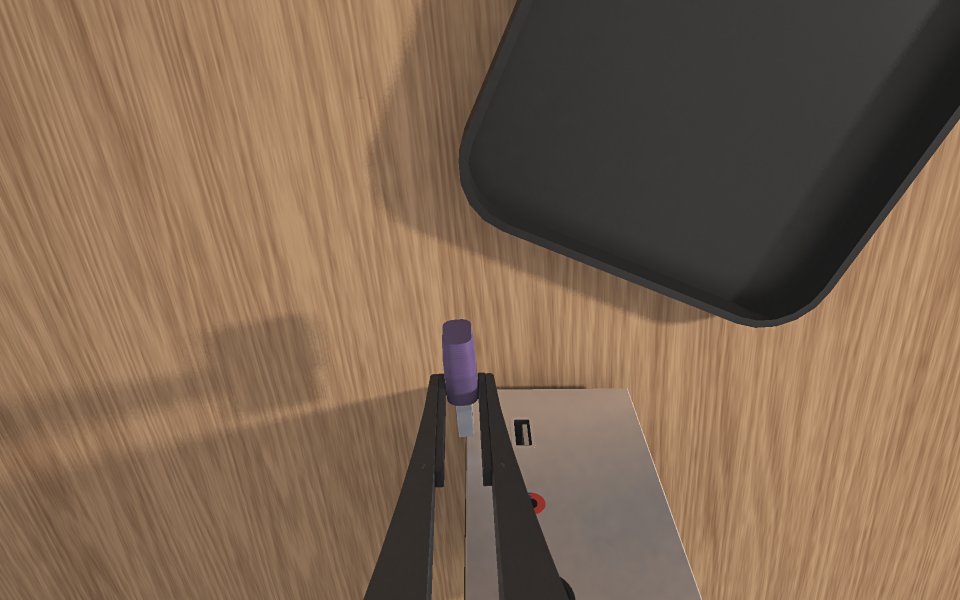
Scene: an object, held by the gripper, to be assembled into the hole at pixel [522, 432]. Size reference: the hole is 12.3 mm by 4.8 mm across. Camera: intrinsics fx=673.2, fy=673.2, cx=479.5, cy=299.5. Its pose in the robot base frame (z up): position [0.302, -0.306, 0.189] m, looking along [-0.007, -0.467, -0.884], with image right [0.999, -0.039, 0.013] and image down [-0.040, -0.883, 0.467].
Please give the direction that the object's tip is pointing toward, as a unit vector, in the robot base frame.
[0.04, -1.00, 0.00]
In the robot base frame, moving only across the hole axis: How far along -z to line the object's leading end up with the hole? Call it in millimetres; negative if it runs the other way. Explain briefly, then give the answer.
Move right ≈ 16.8 mm, along [1.00, -0.04, 0.04]
Move farther from the camera ≈ 1.6 mm, along [0.04, 0.00, -1.00]
z: 16.8 × 0.04 + 1.6 × -1.0 = -0.9 mm
Answer: 0.9
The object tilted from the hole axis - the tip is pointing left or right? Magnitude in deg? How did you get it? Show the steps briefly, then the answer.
Tip at (466, 424)
30 mm back along its center line: (457, 337)
If it were straight, that would be at (465, 337)
The difference has a component of 8.0 px left
At about 3.62 px/mm, that's 8.0 / 3.62 = 2.2 mm
Its back end leans asin(2.2 / 30) = 4° that way, so its tip points right
Answer: Right, 4°
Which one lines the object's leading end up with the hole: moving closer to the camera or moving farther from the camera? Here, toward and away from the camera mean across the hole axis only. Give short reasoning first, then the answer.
Tip at (466, 424), hole at (522, 432)
Gap along the axis ≈ 3.9 mm
Pushed straight in, it lands at (466, 434)
Its miss has a component of 3.4 px closer to the camera
Scale that way ≈ 2.14 px/mm
Offset = 3.4 / 2.14 = 1.6 mm
Answer: Farther
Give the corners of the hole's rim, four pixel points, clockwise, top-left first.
(513, 419), (529, 419), (532, 445), (516, 445)
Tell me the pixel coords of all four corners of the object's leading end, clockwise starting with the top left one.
(458, 412), (473, 411), (474, 436), (459, 437)
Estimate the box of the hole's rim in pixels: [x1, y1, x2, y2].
[513, 419, 532, 445]
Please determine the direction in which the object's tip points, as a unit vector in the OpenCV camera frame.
[0.07, 0.88, 0.46]
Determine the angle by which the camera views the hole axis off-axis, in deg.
51°
